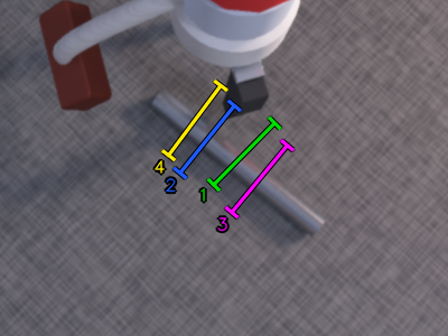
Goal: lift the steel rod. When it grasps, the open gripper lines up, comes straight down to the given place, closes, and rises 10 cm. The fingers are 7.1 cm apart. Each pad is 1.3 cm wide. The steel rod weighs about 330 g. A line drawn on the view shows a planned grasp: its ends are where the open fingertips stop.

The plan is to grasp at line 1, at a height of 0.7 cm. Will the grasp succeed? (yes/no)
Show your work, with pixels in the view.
Open fingertips: [213, 184] and [274, 123]
Way in: clear.
The fingers overlap it by 1.2 cm from their tips.
Width at the pads: 1.8 cm
Once gripped, the pads press on it head-on.
Weight: about 330 g
Center of mass: [236, 161], 0.0 cm horizontally from the middle of where it's gripped
The pads can hold that.
Answer: yes
